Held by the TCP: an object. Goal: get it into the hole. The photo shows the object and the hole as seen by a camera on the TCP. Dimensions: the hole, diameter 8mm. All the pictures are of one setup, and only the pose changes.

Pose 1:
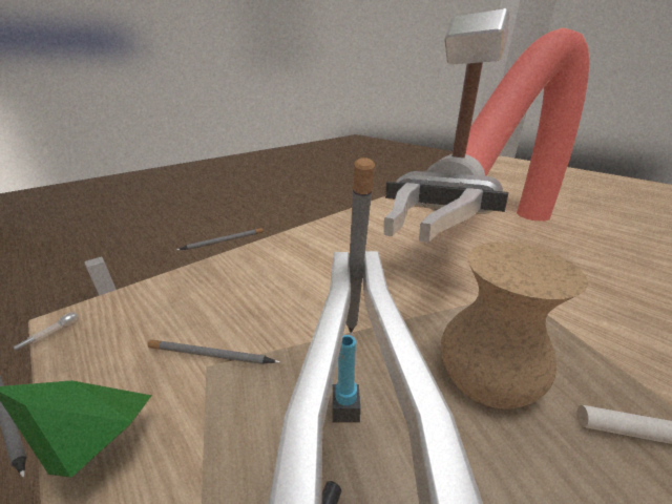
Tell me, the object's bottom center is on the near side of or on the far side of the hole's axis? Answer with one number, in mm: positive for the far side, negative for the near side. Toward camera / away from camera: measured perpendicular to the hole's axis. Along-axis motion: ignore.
3.9
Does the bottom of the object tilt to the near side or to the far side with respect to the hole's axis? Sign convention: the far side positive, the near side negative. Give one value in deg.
18
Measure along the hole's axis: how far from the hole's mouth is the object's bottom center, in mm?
2.6 mm

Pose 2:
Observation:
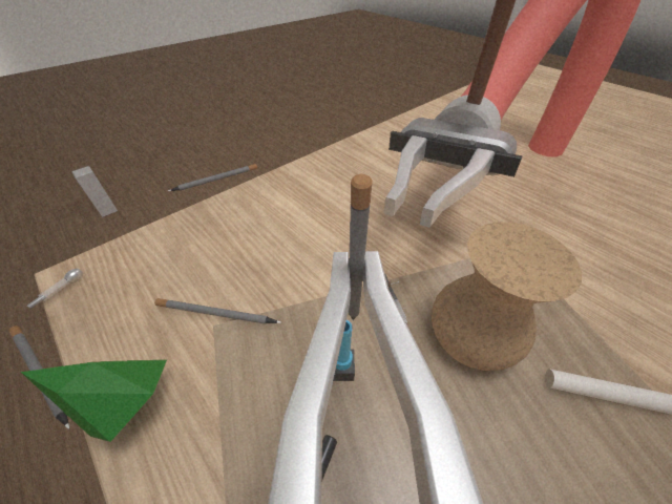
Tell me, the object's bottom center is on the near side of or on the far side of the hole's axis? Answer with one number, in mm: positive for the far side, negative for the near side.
1.0
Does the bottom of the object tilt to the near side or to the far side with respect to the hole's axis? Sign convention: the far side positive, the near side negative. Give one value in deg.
9
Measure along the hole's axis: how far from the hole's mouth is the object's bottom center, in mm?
6.9 mm

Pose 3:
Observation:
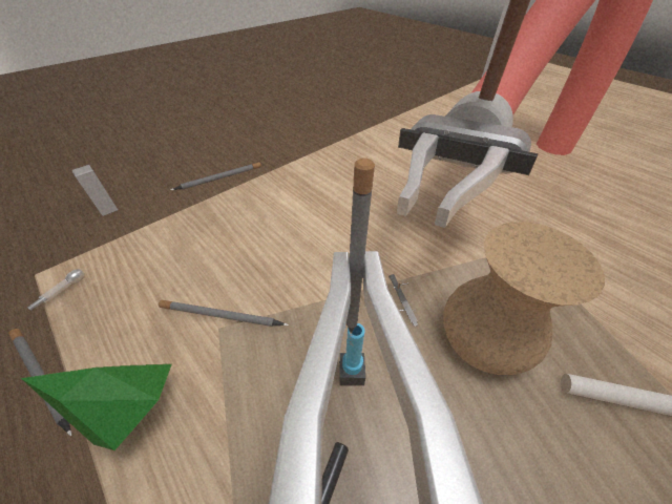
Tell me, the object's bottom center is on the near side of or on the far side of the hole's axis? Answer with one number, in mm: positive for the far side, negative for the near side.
-3.8
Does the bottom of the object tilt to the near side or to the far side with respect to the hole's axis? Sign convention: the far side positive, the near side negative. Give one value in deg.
0
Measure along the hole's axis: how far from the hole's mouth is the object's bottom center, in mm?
1.5 mm

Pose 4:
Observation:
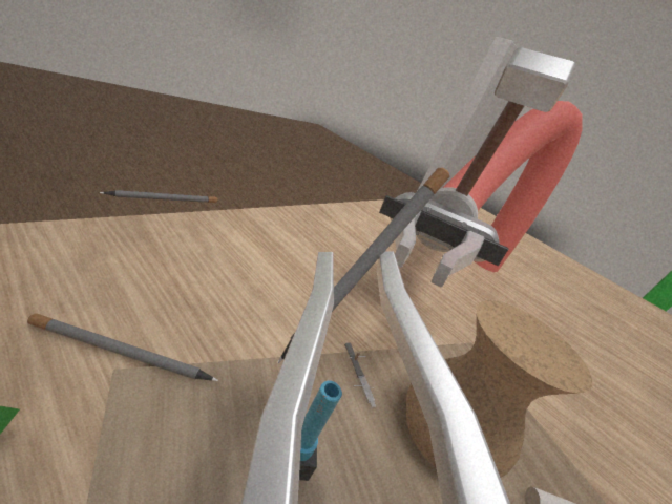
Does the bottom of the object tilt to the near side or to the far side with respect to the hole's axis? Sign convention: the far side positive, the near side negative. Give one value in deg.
-28
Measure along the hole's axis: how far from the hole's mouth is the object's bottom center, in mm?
1.7 mm

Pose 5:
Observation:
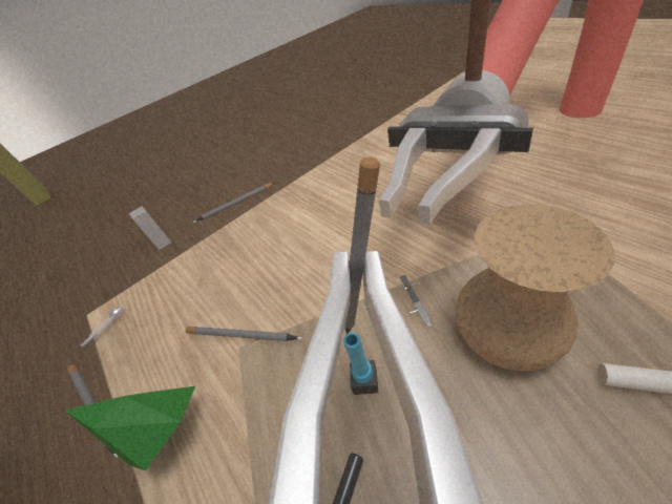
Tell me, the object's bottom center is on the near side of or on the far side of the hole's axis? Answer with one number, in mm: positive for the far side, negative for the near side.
1.2
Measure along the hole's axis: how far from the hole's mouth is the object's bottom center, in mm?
6.1 mm

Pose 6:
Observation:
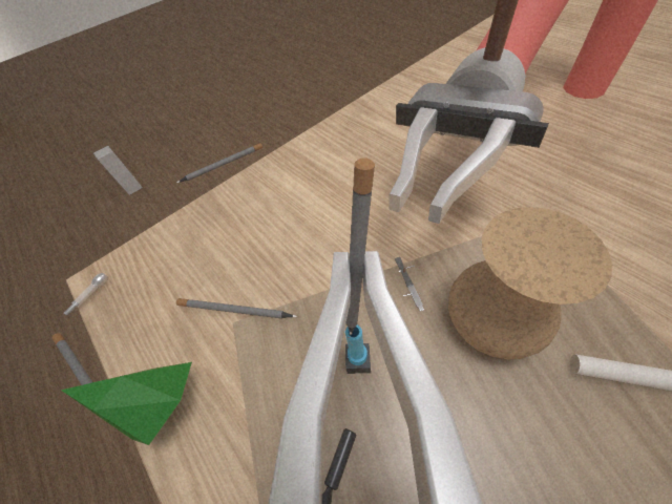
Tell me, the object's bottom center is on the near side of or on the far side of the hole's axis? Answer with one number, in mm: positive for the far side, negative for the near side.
-4.1
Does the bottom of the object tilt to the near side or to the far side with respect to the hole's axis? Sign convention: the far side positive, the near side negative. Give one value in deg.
-7
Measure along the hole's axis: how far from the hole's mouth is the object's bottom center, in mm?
8.2 mm

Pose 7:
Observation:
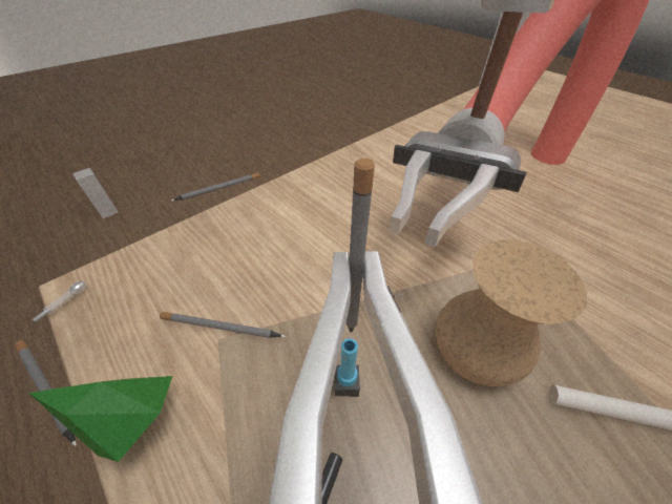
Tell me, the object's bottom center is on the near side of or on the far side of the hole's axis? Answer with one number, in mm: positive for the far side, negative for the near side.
0.0
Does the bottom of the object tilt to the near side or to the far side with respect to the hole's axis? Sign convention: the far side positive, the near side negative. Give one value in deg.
0
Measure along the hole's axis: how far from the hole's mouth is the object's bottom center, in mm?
16.7 mm

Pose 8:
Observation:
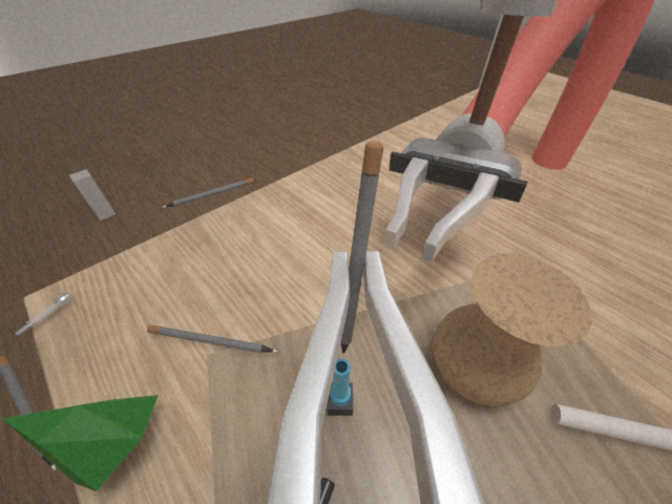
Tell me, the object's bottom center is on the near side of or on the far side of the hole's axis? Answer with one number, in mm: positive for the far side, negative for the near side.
-1.6
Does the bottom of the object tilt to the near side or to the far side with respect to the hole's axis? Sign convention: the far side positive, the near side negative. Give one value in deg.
-15
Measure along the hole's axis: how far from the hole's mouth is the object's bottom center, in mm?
19.5 mm
